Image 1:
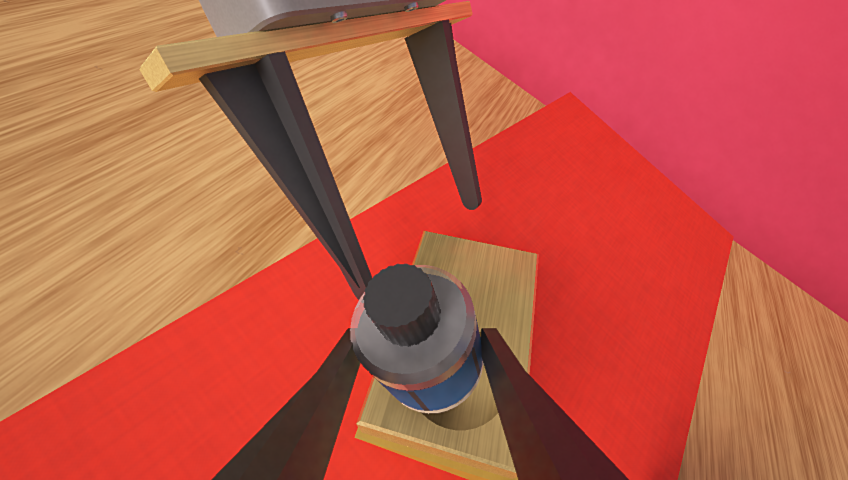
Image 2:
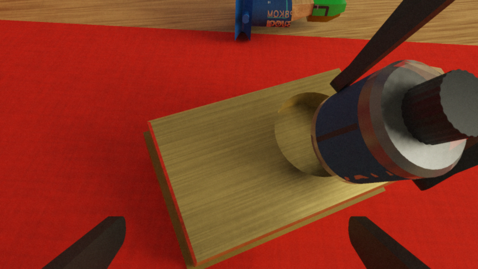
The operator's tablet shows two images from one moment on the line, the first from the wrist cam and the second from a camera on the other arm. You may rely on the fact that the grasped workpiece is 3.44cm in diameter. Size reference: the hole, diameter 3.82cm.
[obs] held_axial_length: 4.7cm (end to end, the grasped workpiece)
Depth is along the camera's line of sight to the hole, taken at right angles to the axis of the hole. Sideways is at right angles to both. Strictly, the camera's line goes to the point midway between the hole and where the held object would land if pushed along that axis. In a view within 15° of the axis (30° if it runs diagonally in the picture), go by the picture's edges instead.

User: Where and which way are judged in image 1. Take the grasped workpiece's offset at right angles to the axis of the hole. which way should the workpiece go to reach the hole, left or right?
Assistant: right

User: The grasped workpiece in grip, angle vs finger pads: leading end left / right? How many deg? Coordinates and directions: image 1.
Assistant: right, 12°

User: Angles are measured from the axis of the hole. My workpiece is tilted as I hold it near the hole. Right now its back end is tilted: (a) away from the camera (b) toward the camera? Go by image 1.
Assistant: b

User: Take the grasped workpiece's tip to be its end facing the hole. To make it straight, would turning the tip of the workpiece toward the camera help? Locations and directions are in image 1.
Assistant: Yes

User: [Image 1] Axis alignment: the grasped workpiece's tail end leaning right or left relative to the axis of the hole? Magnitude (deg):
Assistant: left, 11°

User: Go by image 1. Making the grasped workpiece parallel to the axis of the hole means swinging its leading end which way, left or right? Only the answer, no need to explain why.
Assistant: left

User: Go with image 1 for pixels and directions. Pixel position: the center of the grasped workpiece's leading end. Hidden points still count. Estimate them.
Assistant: (433, 359)

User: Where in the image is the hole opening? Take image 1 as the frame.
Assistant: (457, 373)

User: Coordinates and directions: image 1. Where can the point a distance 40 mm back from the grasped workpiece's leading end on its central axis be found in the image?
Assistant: (404, 306)

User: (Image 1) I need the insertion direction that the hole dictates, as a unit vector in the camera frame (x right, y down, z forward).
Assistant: [0.00, 0.62, 0.78]

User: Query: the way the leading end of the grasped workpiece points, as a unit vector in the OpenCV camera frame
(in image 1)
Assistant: [0.20, 0.60, 0.77]

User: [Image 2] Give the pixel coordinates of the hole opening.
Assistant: (318, 132)

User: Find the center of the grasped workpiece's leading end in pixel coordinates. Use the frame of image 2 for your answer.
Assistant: (348, 138)

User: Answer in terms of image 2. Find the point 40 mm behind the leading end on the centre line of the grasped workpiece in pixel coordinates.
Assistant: (441, 110)

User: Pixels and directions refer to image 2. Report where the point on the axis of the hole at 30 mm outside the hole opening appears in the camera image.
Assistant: (354, 99)

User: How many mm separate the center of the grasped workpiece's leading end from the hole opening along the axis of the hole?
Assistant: 13.6 mm

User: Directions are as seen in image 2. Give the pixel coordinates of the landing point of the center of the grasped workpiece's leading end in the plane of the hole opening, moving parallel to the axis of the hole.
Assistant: (332, 150)

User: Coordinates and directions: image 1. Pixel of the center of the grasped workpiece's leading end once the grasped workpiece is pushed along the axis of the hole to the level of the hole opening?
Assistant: (432, 372)
